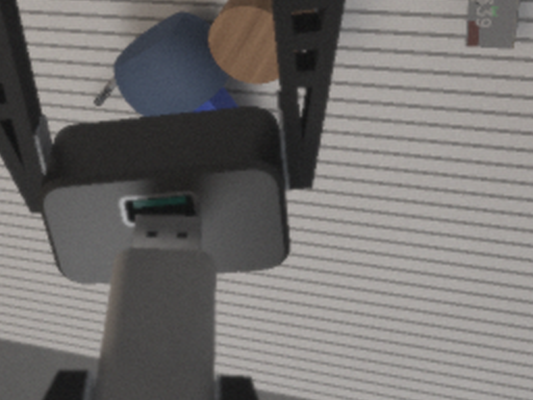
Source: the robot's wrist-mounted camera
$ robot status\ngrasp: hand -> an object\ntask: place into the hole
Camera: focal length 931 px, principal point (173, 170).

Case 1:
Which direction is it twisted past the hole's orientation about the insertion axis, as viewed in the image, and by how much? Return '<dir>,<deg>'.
clockwise,8

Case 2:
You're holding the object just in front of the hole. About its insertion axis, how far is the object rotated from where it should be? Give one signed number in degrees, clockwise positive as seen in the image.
+8°

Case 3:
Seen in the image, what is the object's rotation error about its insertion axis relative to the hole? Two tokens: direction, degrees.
clockwise 8

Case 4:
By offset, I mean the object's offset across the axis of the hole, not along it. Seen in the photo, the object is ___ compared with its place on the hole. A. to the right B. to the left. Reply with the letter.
A

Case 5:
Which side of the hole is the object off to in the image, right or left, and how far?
Right, 2 mm

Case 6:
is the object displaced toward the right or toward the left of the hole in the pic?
toward the right

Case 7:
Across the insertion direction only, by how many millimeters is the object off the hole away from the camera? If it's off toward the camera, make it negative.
+2 mm

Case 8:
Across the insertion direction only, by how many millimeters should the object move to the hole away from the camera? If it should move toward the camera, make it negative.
-2 mm
